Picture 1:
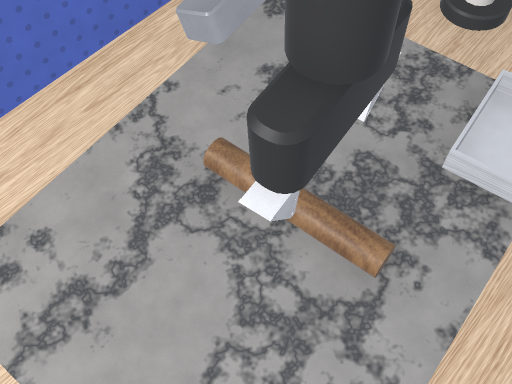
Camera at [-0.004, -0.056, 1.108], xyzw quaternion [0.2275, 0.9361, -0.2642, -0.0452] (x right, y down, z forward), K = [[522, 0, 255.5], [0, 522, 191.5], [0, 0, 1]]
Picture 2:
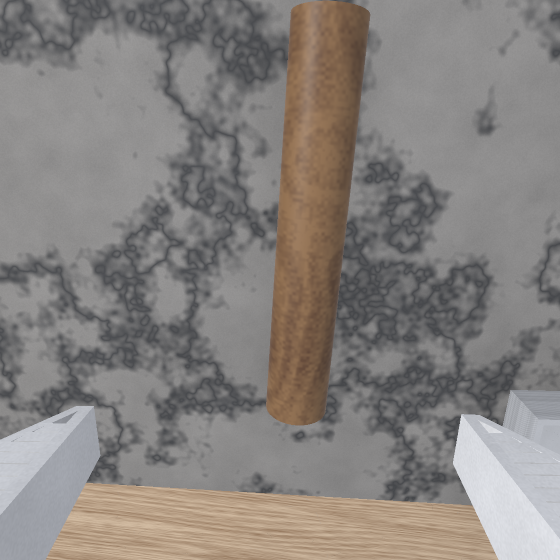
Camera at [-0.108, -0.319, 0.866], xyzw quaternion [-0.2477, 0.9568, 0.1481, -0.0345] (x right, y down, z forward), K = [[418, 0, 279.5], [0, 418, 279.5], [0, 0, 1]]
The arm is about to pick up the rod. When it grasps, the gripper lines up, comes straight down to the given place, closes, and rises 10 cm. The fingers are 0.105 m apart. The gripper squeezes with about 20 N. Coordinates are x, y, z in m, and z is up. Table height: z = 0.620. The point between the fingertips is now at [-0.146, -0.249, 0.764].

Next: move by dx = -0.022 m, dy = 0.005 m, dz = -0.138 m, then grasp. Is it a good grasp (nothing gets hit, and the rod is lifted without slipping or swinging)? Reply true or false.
true
